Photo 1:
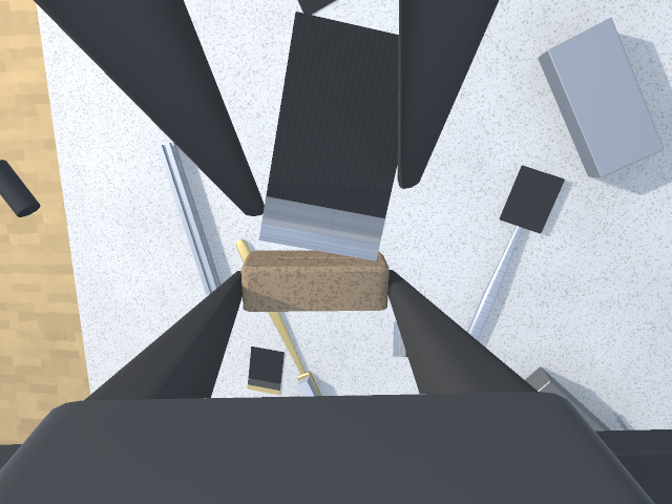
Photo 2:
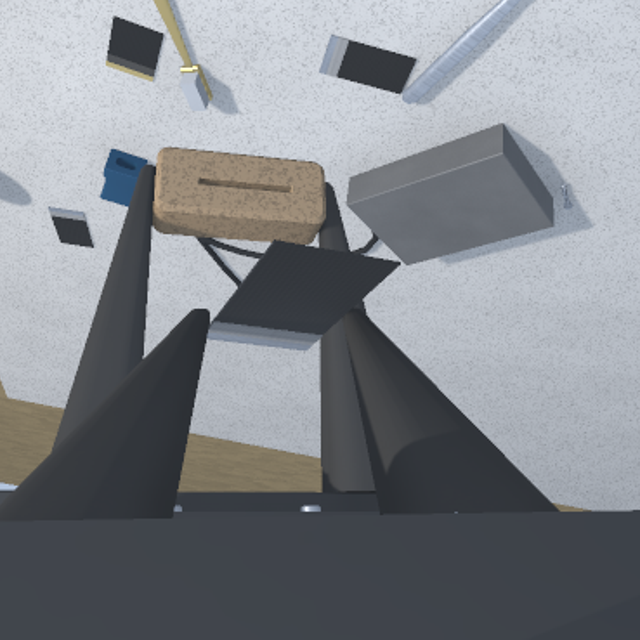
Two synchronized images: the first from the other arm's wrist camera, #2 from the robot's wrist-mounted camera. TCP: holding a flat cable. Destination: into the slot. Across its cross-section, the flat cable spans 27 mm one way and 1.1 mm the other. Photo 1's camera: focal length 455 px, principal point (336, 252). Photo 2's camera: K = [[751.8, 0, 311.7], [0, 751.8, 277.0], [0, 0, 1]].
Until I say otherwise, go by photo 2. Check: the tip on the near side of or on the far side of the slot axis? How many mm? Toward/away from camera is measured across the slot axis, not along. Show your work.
Photo 2: tip at (255, 342), slot at (246, 185)
Photo 1: tip at (318, 250), slot at (318, 258)
Let g be the gap along the axis, d the offset away from photo 2's camera, and s the offset to the right in photo 2
s ≈ 16.6 mm
In photo 2 it looks -36.1 mm out along the axis: 0.53 g + 0.85 d - 0.06 s = -36.1
In photo 1 it looks 1.9 mm out along the axis: 0.95 g + 0.3 d - 0.09 s = 1.9
Solving: g = 20.7 mm, d = -54.2 mm
Answer: 54.2 mm to the near side
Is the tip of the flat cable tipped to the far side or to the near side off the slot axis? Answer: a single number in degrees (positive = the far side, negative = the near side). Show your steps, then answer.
Tip at (255, 342)
30 mm back along its center line: (303, 291)
If it were straight, that would be at (278, 296)
The difference has a component of 14.4 px to the far side
At about 4.3 px/mm, that's 14.4 / 4.3 = 3.3 mm
Its tail end leans asin(3.3 / 30) = 6° that way, so its tip points to the near side
Answer: -6
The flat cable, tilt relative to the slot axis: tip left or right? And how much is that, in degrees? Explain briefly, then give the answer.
Tip at (255, 342)
30 mm back along its center line: (303, 291)
If it were straight, that would be at (278, 296)
The difference has a component of 22.8 px right
At about 4.74 px/mm, that's 22.8 / 4.74 = 4.8 mm
Its tail end leans asin(4.8 / 30) = 9° that way, so its tip points left
Answer: 9 deg left
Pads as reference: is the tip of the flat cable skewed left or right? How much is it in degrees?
21 deg left
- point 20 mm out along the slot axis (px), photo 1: (317, 203)
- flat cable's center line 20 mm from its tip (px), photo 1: (335, 162)
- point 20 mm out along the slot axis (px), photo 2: (256, 148)
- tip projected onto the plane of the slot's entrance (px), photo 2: (243, 367)
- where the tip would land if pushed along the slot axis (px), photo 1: (318, 331)
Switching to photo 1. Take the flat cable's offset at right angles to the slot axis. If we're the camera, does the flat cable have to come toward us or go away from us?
away from us
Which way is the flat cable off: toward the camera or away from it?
Toward the camera, 56.8 mm.
